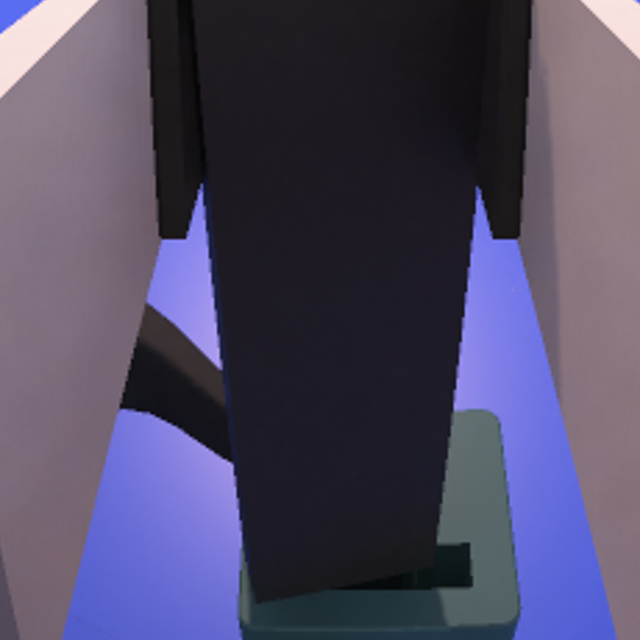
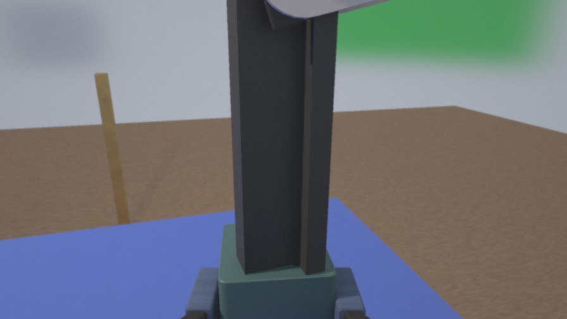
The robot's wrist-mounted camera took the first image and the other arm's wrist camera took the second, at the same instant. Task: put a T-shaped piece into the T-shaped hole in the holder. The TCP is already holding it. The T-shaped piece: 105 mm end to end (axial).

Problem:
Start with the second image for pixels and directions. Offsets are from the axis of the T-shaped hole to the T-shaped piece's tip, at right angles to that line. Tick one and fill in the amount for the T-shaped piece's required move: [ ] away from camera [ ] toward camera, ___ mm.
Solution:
Away from camera, 7.3 mm
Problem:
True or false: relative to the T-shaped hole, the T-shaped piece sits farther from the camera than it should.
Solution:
False
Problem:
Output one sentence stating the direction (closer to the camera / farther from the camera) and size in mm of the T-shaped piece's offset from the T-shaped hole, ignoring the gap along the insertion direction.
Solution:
The T-shaped piece is 7.3 mm closer to the camera.
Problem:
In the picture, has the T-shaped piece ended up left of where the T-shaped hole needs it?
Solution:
No
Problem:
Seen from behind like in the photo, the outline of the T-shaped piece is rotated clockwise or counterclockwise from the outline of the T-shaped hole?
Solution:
counterclockwise
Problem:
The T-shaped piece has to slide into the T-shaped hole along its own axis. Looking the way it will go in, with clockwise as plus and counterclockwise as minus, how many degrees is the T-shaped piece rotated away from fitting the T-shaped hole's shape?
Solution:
-14°
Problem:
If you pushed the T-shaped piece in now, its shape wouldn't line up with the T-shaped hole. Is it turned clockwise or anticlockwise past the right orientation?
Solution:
It's turned anticlockwise past it.
